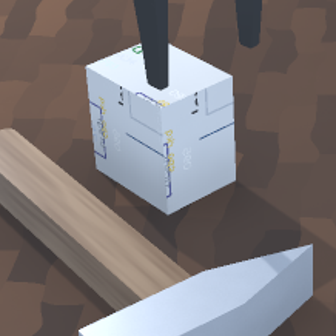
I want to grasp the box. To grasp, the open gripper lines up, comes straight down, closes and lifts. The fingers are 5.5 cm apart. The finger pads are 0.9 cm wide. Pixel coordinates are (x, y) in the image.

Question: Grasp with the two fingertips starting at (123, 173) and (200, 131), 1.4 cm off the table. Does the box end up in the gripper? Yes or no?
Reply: Yes
